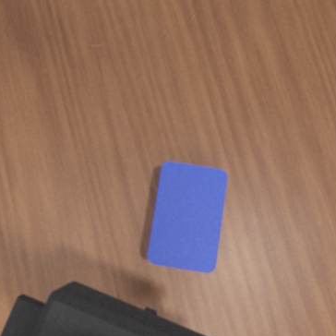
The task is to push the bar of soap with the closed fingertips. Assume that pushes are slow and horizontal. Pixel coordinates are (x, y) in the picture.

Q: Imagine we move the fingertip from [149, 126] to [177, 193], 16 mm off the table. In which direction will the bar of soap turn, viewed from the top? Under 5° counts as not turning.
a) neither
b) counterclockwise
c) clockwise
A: a
